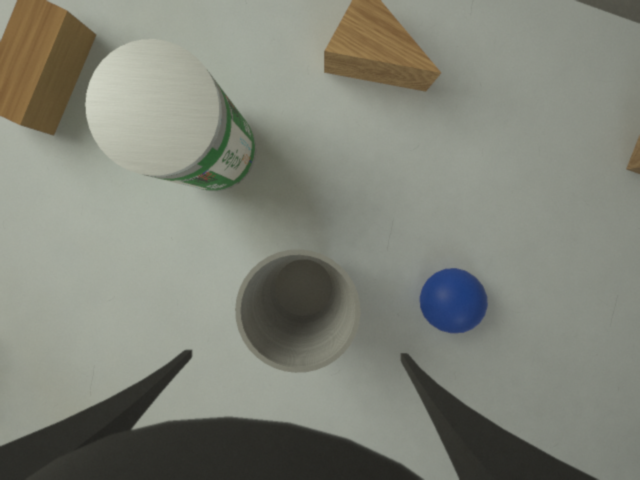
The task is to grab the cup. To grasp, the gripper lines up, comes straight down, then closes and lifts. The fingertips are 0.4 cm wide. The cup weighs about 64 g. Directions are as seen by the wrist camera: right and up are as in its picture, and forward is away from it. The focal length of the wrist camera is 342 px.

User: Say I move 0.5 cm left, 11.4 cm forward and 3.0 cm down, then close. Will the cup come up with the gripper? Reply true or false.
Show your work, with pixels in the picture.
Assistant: Open fingertips: [239, 342] and [359, 344]
Their height above the table: 3.9 cm
Way in: clear.
The fingers overlap it by 4.4 cm from their tips.
They meet a corner or a slope.
That's too steep for friction to hold.
Answer: false
